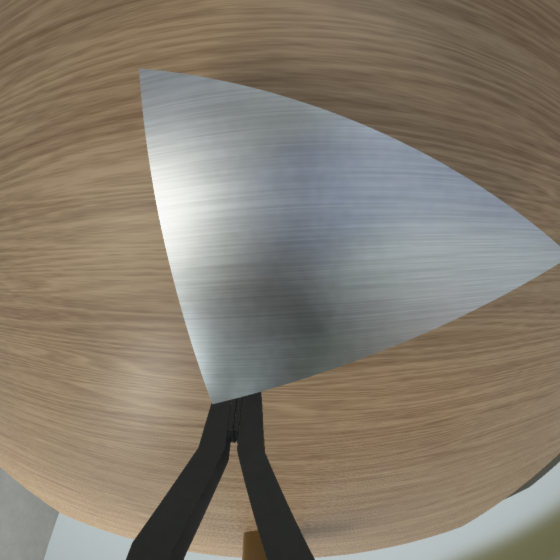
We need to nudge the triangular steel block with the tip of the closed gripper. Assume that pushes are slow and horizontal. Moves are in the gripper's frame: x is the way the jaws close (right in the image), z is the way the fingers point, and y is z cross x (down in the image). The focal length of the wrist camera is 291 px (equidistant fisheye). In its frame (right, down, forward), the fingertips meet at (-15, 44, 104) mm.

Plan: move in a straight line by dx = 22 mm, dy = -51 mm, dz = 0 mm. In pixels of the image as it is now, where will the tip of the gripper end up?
(303, 276)

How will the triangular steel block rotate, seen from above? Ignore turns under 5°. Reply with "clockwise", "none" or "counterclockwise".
clockwise
